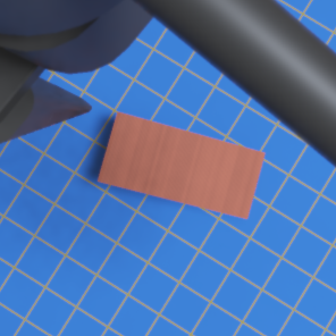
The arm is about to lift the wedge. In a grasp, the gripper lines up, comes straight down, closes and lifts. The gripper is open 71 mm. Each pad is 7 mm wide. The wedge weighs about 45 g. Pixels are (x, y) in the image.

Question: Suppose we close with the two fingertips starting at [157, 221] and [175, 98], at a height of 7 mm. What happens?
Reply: It's held firmly, and lifts cleanly.
